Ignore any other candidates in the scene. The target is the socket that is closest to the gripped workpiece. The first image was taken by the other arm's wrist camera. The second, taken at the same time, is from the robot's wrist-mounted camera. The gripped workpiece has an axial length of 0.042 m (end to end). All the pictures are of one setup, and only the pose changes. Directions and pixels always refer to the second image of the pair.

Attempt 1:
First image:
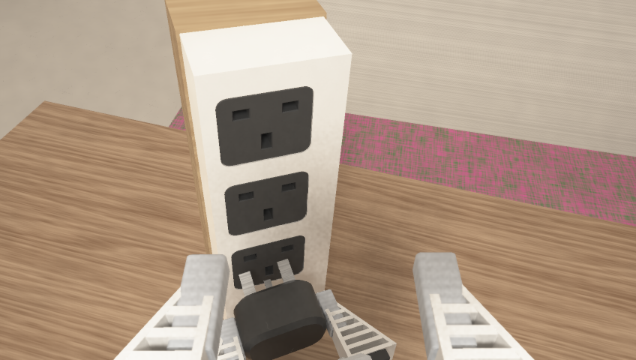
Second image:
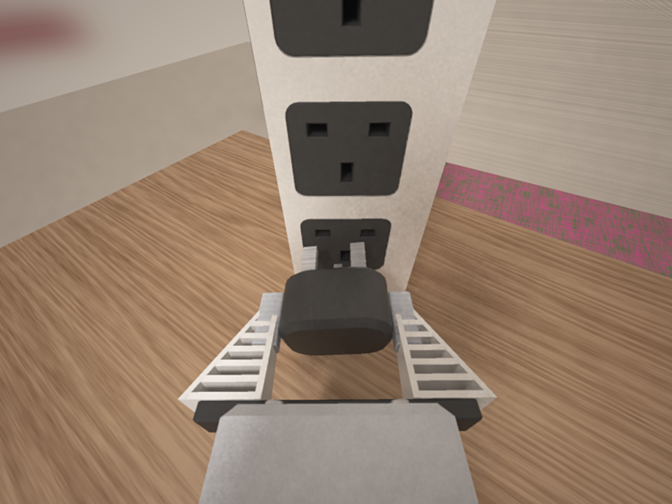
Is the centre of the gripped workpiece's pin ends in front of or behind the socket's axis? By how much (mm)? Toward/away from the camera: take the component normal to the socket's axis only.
0.0 mm
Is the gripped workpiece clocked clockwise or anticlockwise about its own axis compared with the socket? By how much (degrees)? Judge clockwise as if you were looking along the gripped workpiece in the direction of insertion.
Anticlockwise, 8°
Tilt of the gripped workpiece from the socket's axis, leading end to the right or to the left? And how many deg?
Right, 1°
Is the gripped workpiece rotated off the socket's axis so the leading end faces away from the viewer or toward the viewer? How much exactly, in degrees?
Toward, 3°
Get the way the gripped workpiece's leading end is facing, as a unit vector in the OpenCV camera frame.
[0.01, -0.77, 0.64]

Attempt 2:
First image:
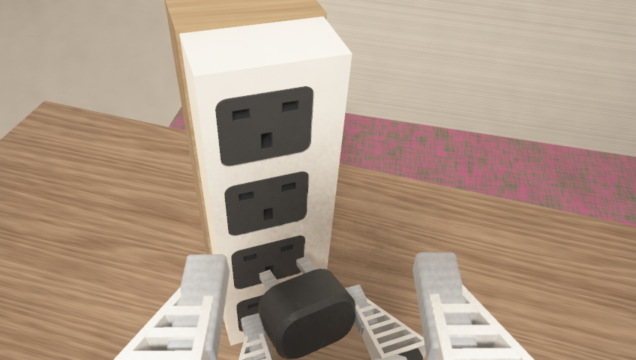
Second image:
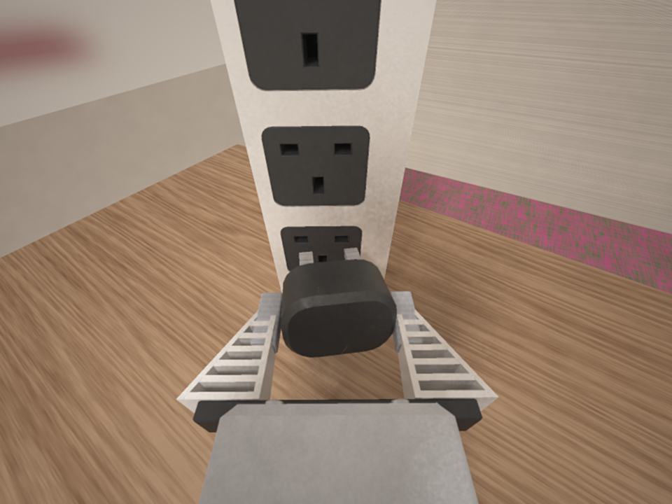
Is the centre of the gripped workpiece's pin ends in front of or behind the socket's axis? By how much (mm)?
In front, 4.6 mm
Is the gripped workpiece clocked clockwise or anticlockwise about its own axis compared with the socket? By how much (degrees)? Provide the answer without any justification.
0°
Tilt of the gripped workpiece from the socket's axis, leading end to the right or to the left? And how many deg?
Left, 6°
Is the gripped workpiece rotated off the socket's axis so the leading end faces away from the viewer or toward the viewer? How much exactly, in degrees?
Away, 15°
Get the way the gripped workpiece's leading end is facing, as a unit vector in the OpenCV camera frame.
[-0.13, -0.50, 0.86]

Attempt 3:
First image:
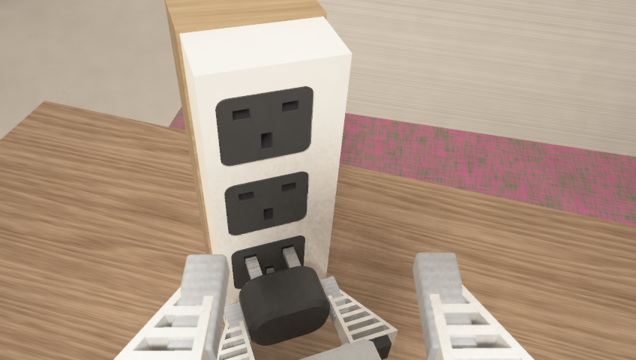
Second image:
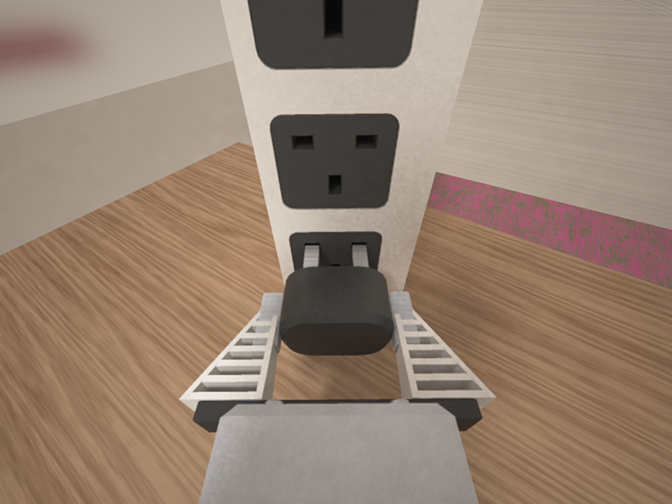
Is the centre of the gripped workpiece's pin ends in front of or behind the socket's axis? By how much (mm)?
0.0 mm
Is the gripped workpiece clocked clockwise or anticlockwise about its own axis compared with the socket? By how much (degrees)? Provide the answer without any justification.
0°
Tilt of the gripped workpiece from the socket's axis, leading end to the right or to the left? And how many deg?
0°
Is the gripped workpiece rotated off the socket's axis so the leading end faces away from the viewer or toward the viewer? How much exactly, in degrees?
0°
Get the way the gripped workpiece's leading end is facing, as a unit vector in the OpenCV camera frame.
[0.00, -0.71, 0.70]

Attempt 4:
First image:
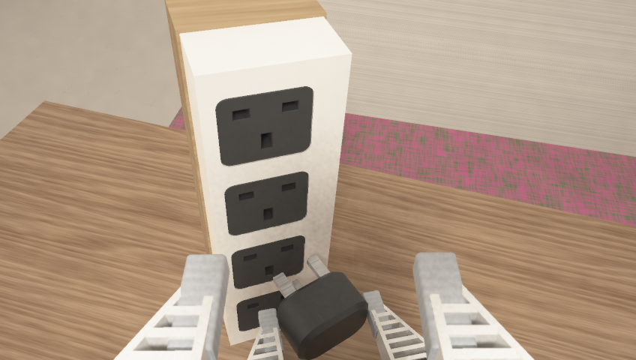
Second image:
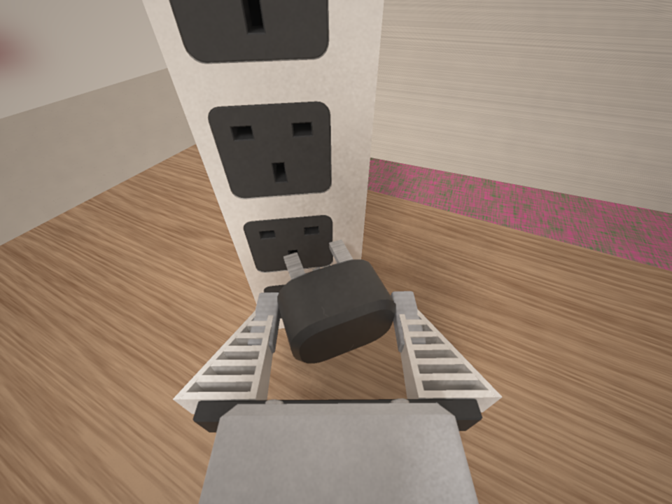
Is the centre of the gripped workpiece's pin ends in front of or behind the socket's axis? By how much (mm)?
In front, 0.7 mm
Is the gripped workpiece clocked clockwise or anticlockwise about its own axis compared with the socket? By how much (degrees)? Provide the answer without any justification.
Anticlockwise, 2°
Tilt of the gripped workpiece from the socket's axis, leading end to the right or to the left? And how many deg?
Left, 14°
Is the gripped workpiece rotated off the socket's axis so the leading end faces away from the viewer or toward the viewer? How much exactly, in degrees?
0°
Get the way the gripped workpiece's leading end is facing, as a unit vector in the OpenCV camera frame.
[-0.36, -0.67, 0.65]

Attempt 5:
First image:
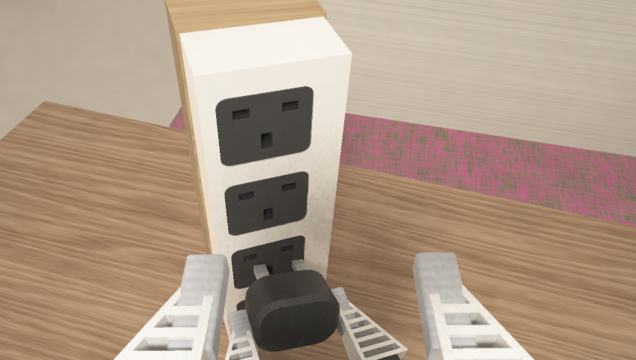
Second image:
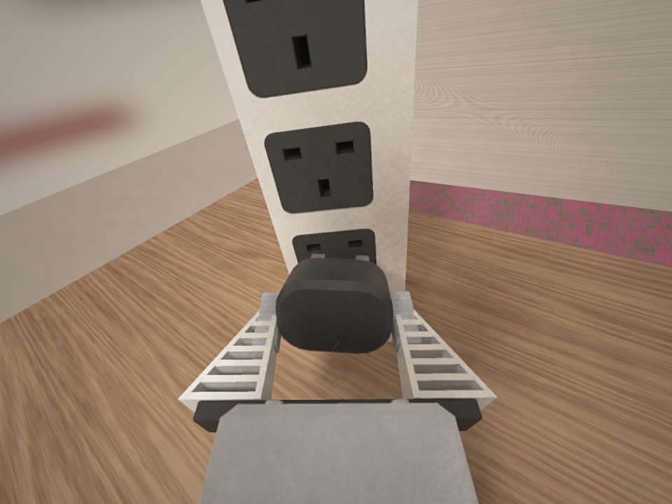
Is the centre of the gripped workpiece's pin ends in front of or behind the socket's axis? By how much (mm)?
Behind, 0.5 mm
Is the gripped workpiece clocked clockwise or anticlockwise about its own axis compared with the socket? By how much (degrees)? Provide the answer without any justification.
Clockwise, 7°
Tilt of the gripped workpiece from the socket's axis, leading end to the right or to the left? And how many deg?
Right, 4°
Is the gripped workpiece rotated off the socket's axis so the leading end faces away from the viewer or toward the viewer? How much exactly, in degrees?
Away, 20°
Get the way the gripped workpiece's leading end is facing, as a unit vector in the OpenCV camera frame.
[0.08, -0.34, 0.94]
